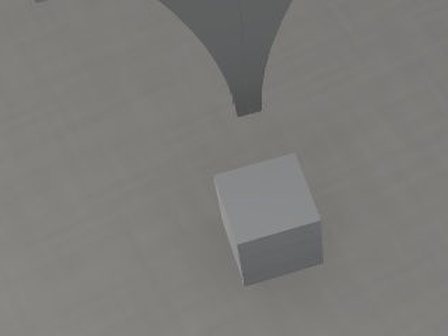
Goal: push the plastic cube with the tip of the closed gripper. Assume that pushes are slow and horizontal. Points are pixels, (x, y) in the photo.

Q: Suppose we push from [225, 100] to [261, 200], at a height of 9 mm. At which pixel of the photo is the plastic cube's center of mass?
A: [269, 220]

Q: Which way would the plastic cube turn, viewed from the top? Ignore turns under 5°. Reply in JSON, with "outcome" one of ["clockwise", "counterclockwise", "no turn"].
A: {"outcome": "no turn"}
